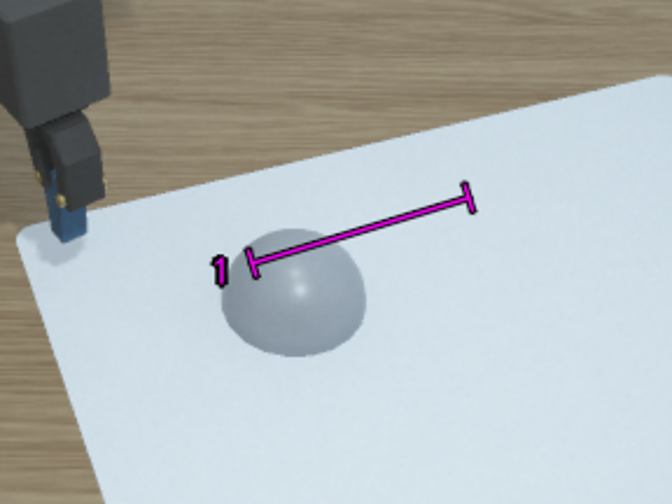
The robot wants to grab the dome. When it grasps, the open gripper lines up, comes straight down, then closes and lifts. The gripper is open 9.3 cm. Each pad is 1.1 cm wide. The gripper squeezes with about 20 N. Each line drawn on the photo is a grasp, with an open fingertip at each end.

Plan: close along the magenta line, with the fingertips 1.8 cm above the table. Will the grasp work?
No.
